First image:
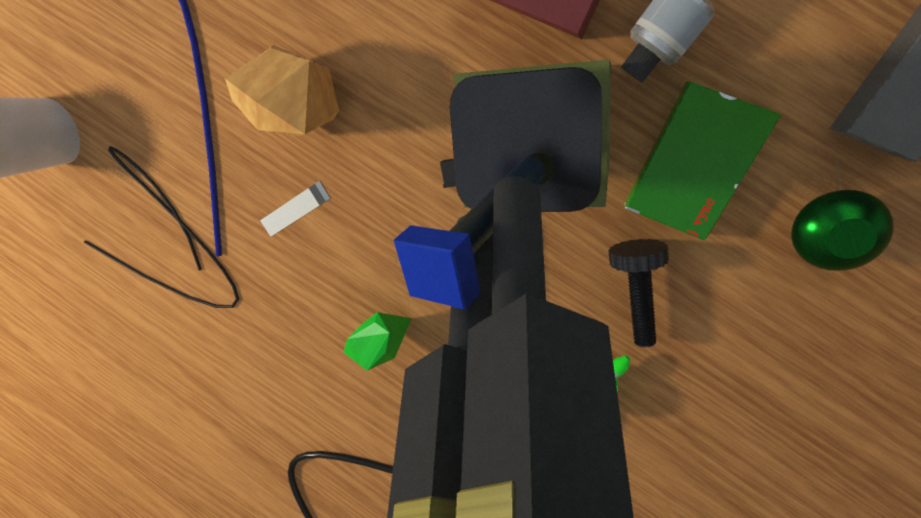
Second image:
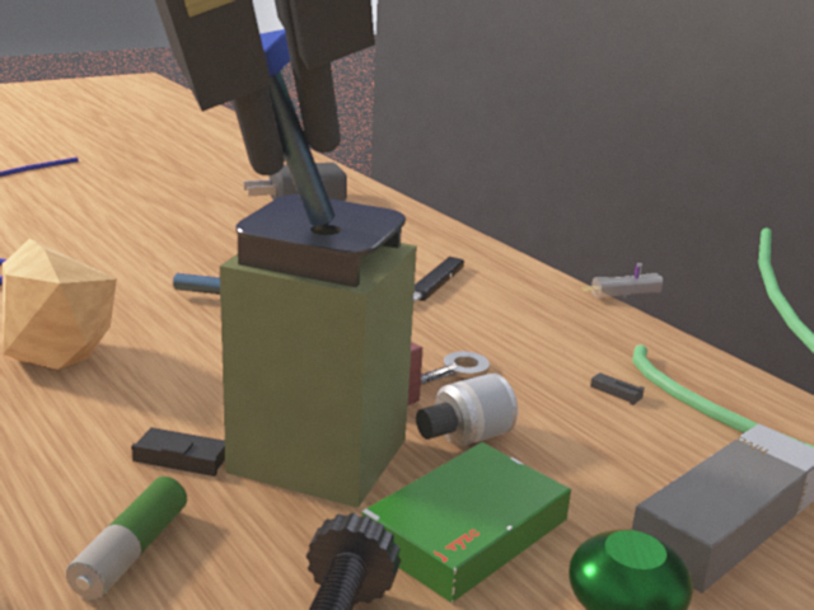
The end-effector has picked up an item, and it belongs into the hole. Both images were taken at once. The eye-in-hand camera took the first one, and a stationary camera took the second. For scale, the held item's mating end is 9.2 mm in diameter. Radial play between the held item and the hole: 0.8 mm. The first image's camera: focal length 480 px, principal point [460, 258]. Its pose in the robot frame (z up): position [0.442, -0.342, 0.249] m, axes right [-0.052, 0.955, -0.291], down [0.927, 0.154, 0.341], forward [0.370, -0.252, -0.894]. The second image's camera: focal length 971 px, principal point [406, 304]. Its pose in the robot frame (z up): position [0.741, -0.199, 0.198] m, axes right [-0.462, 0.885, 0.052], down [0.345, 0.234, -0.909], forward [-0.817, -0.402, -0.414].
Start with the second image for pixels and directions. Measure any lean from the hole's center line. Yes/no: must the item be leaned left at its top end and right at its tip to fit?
no
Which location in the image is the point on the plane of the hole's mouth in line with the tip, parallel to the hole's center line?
[323, 228]
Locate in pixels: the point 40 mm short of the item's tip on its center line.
[282, 115]
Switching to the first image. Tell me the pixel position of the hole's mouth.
[538, 168]
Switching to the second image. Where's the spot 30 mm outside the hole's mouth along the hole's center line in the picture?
[327, 144]
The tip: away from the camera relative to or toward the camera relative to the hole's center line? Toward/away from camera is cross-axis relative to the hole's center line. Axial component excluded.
away
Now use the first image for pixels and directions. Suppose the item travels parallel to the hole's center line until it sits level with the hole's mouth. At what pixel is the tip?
[534, 166]
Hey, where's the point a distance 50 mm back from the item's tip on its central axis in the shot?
[458, 245]
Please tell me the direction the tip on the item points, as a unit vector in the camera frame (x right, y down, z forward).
[0.51, -0.54, 0.67]
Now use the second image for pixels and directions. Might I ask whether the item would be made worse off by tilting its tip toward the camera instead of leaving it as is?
No
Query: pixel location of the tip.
[323, 221]
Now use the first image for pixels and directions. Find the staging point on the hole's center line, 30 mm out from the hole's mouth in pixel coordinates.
[523, 186]
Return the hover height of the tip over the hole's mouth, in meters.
0.0027 m
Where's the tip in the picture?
[533, 168]
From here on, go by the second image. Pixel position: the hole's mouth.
[325, 229]
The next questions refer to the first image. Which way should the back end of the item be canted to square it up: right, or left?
It should be canted right.
